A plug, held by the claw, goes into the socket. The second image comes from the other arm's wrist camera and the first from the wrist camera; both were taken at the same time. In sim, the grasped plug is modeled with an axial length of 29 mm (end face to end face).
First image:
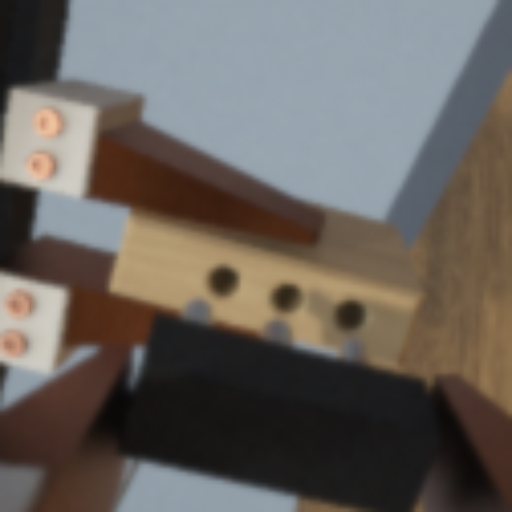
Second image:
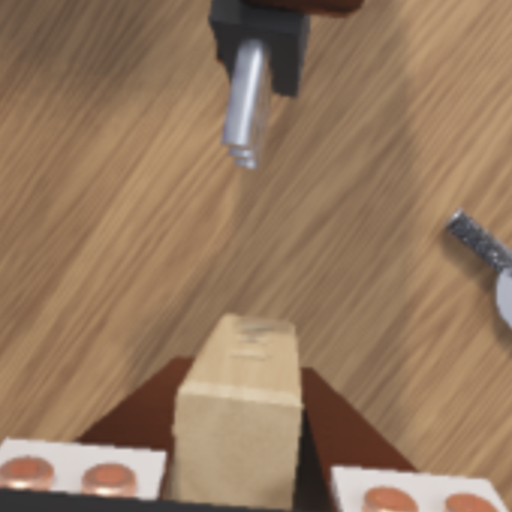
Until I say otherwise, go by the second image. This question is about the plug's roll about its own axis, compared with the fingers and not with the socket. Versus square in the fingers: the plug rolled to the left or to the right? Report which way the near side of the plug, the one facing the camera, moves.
Left

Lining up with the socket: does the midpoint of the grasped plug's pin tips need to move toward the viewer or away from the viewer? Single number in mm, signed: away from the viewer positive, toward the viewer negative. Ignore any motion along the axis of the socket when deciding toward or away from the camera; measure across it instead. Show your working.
The second image: leading end at (241, 158), socket at (252, 339)
The first image: leading end at (276, 333), socket at (288, 299)
Let g be the gap along the axis, d the offset away from the second image's camera, and s the offset to the right in the second image
s ≈ -4.9 mm
In the second image it looks 28.8 mm out along the axis: 0.98 g + 0.19 d = 28.8
In the first image it looks -1.7 mm across the axis (right is positive): 0.98 d - 0.2 s = -1.7
Solving: g = 29.9 mm, d = -2.7 mm
Final answer: 2.7

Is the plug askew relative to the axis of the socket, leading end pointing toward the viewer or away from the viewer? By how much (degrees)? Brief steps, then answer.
Leading end at (241, 158)
20 mm back along its center line: (264, 39)
If it were straight, that would be at (255, 36)
The difference has a component of 1.8 px away from the viewer
At about 1.51 px/mm, that's 1.8 / 1.51 = 1.2 mm
Its tail end leans asin(1.2 / 20) = 3° that way, so its leading end points toward the viewer
Final answer: 3° toward

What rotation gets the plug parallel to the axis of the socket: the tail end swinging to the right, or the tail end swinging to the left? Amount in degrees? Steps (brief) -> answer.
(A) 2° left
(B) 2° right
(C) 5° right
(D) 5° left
Leading end at (241, 158)
20 mm back along its center line: (264, 39)
If it were straight, that would be at (255, 36)
The difference has a component of 9.7 px to the right
At about 6.08 px/mm, that's 9.7 / 6.08 = 1.6 mm
Its tail end leans asin(1.6 / 20) = 5° that way, so its leading end points to the left
Final answer: D

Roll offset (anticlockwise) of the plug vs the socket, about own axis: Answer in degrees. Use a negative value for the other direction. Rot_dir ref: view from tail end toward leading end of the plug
-1

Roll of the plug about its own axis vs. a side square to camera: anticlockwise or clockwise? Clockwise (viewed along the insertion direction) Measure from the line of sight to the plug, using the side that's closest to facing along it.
Clockwise

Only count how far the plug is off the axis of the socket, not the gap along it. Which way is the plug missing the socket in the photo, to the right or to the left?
It's missing it to the left.
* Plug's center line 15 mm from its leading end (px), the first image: (278, 385)
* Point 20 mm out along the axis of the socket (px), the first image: (287, 342)
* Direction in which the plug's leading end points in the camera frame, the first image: [-0.05, -0.28, 0.96]
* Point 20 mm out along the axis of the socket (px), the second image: (265, 220)
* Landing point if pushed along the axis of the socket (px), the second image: (222, 339)
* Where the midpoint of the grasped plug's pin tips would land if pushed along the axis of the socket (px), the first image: (279, 271)

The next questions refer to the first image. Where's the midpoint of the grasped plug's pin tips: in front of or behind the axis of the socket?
In front

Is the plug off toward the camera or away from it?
toward
